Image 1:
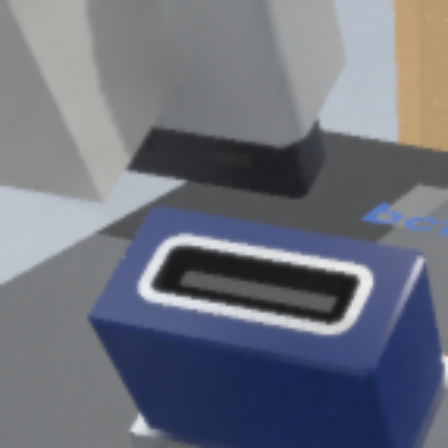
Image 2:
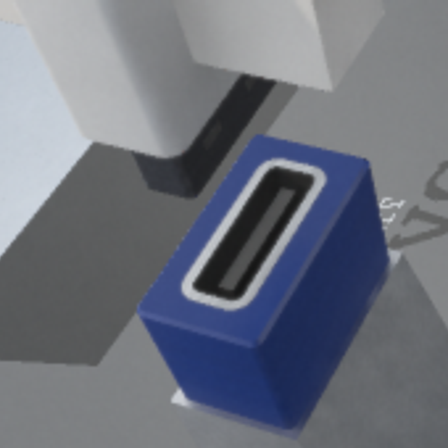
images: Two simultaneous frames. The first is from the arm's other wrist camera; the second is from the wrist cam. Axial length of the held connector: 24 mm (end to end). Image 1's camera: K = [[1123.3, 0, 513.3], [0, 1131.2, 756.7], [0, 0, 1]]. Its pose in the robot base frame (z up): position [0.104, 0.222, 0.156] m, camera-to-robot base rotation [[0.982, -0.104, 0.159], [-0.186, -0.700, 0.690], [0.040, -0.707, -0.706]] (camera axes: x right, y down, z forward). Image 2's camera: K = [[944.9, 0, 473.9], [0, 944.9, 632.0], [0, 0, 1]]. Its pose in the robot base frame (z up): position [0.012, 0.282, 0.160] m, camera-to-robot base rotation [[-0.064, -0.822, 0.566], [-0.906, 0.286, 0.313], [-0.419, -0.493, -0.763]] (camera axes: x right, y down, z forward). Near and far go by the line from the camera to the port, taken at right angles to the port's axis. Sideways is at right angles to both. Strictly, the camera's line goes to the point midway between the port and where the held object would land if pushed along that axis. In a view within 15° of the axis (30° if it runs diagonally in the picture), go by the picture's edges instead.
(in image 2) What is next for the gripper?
It's lined up and straight, so slide it straight in.
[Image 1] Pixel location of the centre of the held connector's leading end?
(211, 160)
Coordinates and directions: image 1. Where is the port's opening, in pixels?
(254, 283)
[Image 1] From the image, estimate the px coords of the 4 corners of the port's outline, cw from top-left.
(174, 242), (364, 276), (340, 327), (146, 290)
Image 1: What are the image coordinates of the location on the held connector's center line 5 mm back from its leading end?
(189, 97)
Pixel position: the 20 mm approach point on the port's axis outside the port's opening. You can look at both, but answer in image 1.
(171, 52)
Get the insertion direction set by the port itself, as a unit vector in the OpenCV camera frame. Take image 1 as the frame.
[0.08, 0.41, 0.91]
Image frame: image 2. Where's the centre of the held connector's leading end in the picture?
(217, 128)
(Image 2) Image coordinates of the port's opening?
(255, 231)
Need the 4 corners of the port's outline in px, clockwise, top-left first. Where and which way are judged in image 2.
(270, 164), (319, 176), (239, 303), (188, 289)
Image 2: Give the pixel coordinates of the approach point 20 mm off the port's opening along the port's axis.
(184, 39)
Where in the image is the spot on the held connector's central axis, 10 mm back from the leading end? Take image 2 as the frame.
(177, 17)
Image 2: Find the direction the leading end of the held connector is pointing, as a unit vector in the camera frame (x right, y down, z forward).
[0.08, 0.40, 0.91]
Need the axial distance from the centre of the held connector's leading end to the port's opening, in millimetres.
11.7
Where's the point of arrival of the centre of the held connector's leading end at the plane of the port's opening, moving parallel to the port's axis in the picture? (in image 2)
(255, 230)
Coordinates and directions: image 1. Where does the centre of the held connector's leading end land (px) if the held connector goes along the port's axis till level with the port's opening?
(256, 282)
